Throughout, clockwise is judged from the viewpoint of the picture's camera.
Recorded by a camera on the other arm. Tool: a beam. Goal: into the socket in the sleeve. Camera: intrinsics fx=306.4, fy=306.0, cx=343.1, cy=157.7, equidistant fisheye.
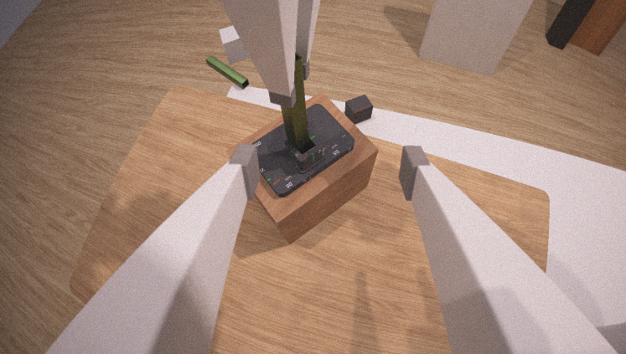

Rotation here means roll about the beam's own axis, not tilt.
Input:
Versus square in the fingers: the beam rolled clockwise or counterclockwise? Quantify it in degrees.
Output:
28° clockwise

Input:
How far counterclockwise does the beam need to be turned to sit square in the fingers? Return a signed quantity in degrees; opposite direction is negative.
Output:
28
